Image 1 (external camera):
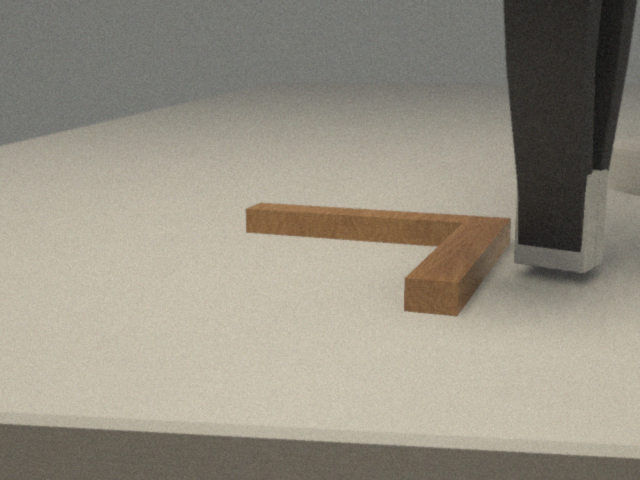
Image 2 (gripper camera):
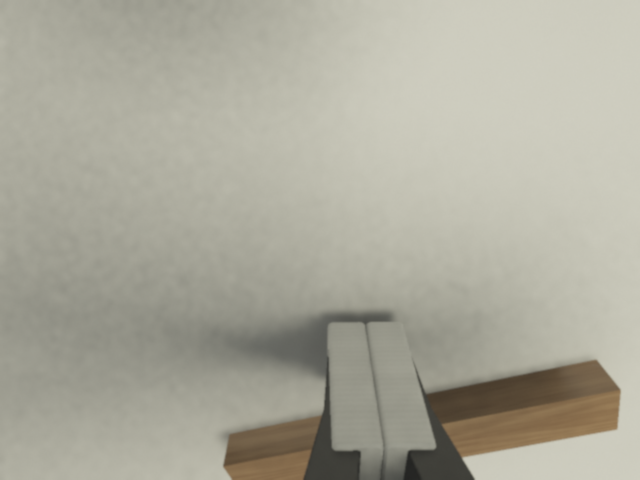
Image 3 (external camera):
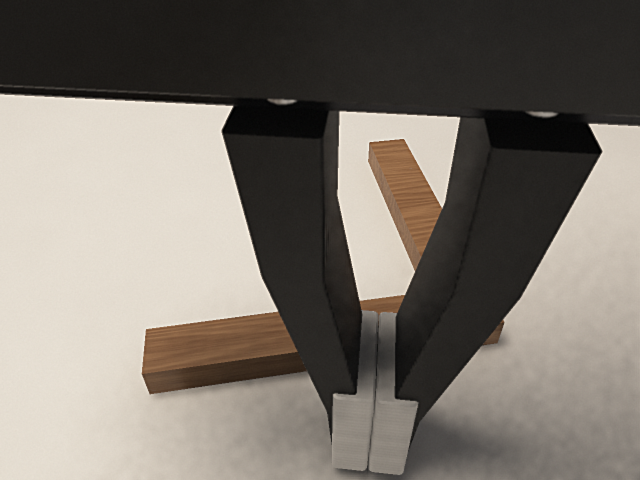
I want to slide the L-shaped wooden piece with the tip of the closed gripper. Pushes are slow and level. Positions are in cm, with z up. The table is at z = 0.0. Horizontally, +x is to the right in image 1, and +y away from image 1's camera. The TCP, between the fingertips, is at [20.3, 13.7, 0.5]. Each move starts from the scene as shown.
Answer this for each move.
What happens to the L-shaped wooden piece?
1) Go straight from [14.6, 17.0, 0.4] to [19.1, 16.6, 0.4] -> It slides along with almost no turn.
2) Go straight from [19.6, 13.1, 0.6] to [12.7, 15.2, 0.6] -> It slides, and turns clockwise by about 35° (seen from above).
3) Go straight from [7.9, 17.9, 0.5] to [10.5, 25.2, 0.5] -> It slides, and turns clockwise by about 30° (seen from above).
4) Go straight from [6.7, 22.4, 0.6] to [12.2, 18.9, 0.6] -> It slides along with almost no turn.
